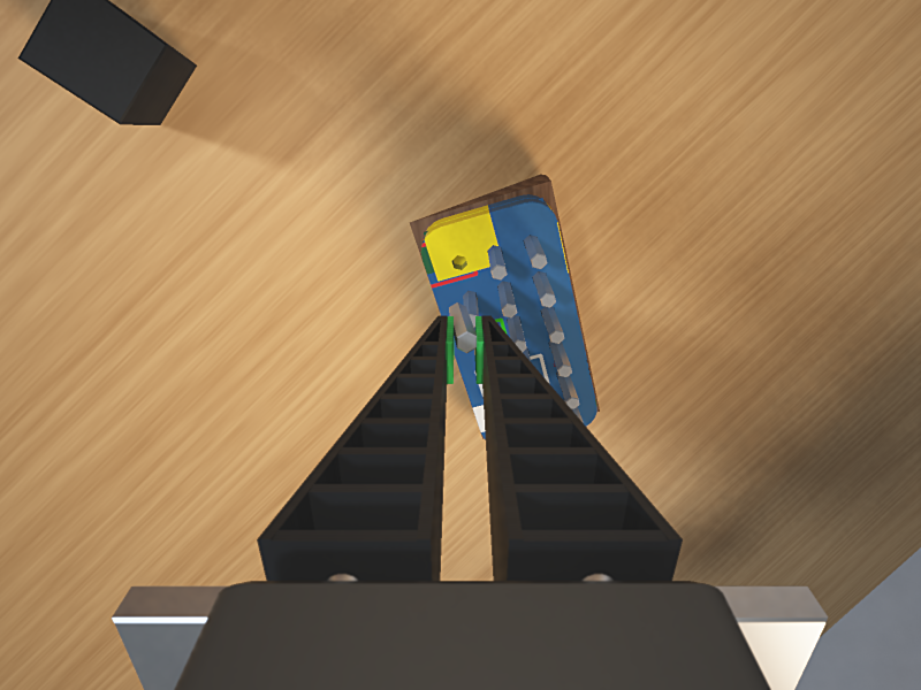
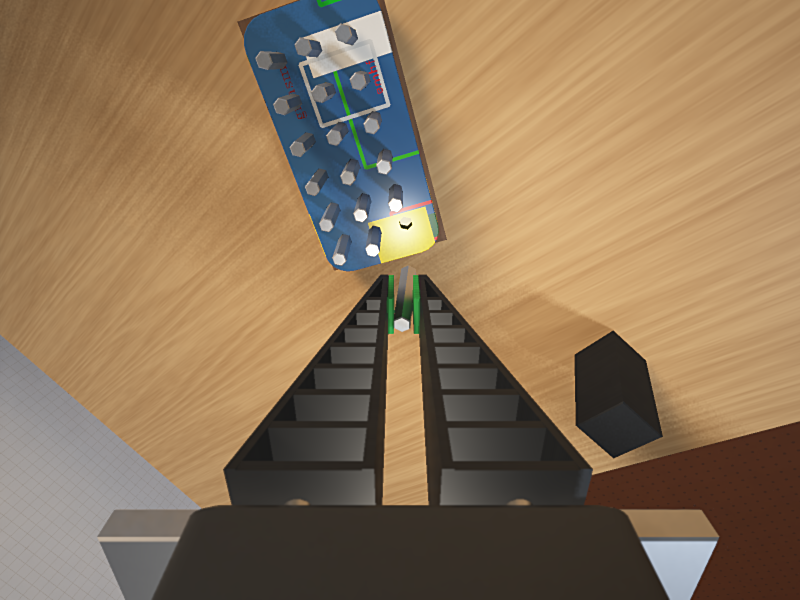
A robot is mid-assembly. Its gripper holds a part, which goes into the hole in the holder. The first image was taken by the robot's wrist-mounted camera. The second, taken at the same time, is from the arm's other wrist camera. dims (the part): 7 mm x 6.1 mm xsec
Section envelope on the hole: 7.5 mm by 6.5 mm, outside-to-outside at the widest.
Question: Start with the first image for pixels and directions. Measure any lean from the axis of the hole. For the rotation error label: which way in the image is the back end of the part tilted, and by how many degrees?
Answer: Right, 4.8°
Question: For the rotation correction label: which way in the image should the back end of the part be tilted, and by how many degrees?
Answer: Left, 4.8°
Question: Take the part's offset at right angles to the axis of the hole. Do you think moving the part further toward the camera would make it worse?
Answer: Yes
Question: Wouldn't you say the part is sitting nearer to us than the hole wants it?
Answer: Yes
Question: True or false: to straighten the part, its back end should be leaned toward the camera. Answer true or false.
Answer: false
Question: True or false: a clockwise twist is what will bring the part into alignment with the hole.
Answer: False
